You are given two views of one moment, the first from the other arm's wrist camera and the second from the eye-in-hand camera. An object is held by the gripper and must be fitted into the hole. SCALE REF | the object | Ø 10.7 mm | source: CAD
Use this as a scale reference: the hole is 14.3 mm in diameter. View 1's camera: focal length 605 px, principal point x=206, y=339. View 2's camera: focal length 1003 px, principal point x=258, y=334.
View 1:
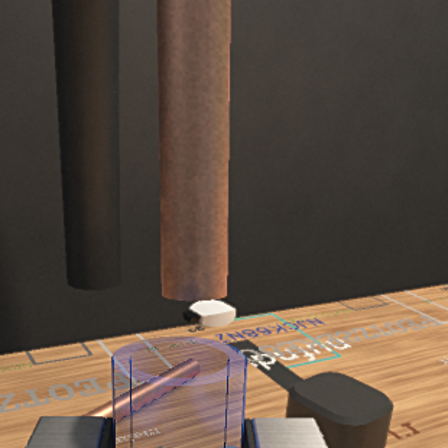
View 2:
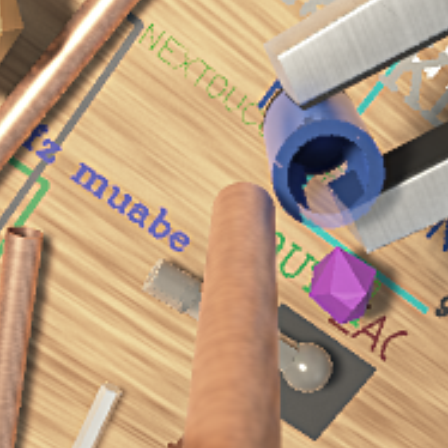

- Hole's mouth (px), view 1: x=179, y=358
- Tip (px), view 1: x=194, y=294
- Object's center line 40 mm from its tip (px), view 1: x=193, y=24
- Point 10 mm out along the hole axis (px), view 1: x=180, y=290
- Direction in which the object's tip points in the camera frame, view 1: [0.00, 0.96, 0.27]
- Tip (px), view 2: x=243, y=211
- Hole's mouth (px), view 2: x=328, y=175
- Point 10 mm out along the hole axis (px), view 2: x=334, y=193
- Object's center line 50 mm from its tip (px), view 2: x=236, y=359
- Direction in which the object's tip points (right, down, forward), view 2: [0.01, -0.48, 0.88]
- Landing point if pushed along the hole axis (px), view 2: x=242, y=201
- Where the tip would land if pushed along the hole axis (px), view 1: x=193, y=325
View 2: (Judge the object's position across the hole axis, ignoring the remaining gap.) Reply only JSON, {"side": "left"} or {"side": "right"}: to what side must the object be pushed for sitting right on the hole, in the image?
{"side": "right"}
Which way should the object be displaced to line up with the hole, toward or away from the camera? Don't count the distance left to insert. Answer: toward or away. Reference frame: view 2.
toward
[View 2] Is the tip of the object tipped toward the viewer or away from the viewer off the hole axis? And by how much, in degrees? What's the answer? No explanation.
Toward, 2.1°
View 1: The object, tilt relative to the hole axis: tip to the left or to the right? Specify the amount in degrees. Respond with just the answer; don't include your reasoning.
Right, 1.4°
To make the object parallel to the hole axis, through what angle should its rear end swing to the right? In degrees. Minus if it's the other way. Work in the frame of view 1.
+1.4
